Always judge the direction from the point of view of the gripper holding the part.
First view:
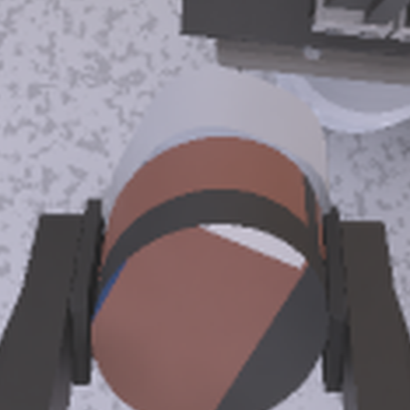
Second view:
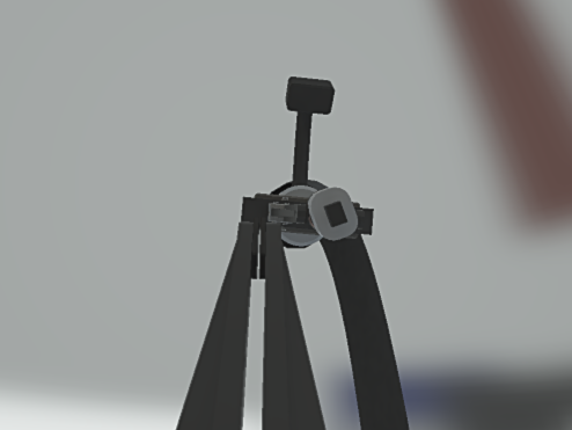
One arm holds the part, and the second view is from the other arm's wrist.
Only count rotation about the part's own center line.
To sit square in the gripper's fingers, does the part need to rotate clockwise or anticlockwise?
anticlockwise
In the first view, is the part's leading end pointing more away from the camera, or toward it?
away
